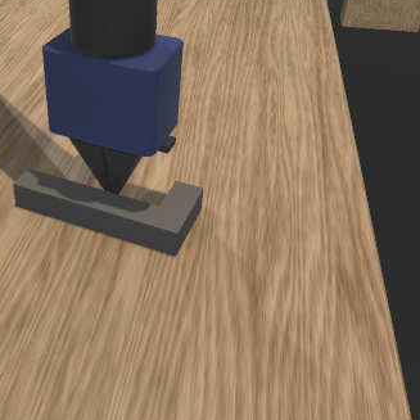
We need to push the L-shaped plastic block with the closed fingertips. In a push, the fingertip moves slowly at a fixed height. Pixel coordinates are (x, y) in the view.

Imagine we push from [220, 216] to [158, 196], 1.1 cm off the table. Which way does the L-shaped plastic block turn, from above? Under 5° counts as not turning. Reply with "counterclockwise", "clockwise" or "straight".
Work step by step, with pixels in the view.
In the view, it goes mostly left.
The center of mass is at [114, 209].
The push's line passes above the center of mass.
Pushing left, above the center of mass, turns it counterclockwise.
Answer: counterclockwise
